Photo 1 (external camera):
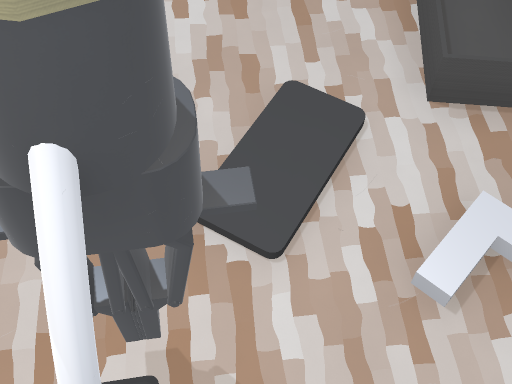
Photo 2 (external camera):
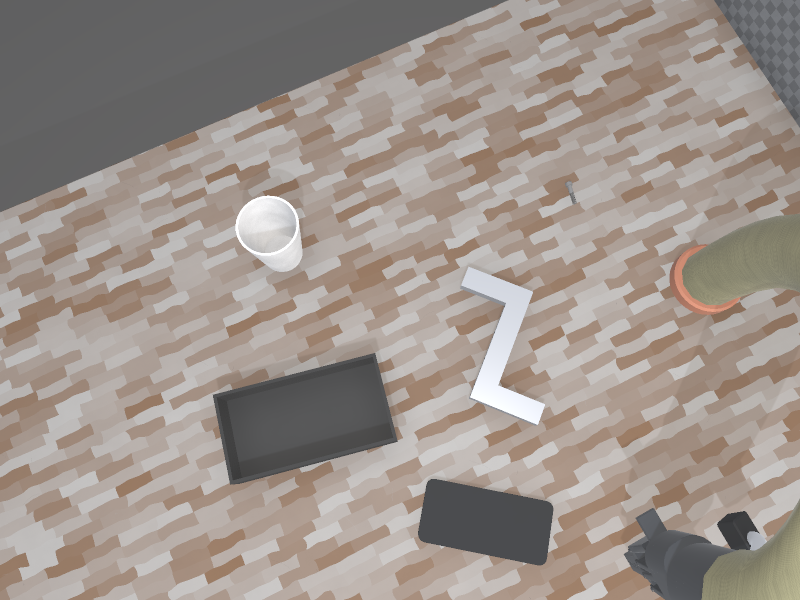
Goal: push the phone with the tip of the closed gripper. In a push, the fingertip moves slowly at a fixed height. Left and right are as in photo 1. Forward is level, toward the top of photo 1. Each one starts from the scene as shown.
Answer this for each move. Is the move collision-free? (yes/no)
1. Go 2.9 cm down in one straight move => yes
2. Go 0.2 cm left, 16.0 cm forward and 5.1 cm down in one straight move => no
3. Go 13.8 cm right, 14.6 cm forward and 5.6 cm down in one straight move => no
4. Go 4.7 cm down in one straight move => no
